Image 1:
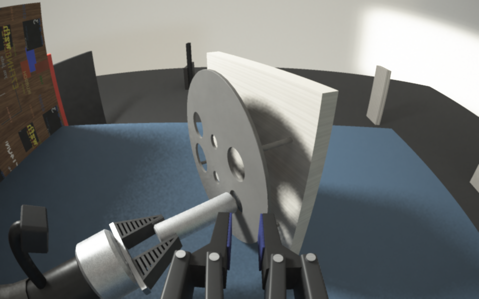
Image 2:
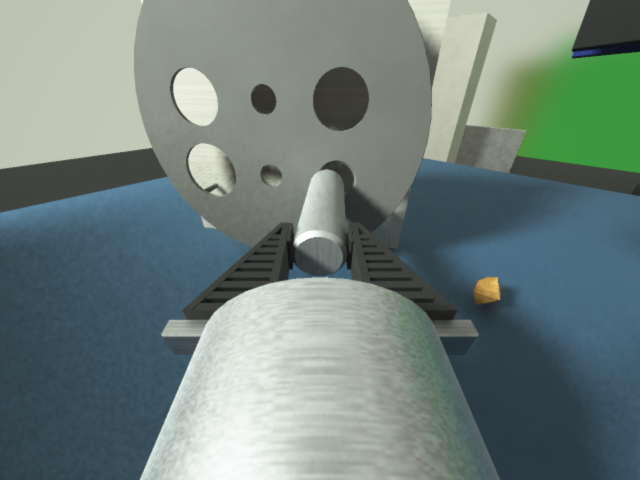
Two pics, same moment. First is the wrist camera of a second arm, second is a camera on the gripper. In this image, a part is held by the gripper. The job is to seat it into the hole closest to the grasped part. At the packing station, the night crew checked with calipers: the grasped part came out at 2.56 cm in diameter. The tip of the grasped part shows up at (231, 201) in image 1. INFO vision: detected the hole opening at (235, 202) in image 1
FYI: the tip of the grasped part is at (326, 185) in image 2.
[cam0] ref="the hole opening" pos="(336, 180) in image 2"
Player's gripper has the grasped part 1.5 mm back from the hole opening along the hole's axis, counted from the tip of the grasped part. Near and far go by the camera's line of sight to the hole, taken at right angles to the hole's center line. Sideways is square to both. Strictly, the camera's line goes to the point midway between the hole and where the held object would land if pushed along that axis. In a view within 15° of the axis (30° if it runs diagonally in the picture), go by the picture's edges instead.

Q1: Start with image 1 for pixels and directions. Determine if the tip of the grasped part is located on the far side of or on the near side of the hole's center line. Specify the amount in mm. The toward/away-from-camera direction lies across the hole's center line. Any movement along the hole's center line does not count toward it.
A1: 7.7 mm to the far side

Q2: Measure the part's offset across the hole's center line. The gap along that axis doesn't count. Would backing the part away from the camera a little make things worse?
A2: Yes

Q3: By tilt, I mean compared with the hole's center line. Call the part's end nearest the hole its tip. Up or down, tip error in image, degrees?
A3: Up 6°

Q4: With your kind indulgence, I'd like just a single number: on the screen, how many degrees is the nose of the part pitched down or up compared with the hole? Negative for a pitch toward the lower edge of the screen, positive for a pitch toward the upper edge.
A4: +6°

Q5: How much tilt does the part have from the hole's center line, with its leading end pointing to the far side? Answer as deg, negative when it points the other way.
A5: 5

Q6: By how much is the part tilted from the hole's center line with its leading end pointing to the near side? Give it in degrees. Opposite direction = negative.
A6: -5
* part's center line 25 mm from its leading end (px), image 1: (213, 210)
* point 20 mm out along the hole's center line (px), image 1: (219, 208)
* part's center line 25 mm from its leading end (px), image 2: (325, 198)
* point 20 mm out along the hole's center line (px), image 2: (332, 189)
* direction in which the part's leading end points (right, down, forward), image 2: [0.06, -0.53, 0.84]
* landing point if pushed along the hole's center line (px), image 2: (327, 184)
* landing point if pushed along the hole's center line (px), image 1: (233, 201)

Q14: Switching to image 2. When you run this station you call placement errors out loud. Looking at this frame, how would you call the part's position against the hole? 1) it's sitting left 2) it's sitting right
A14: 1
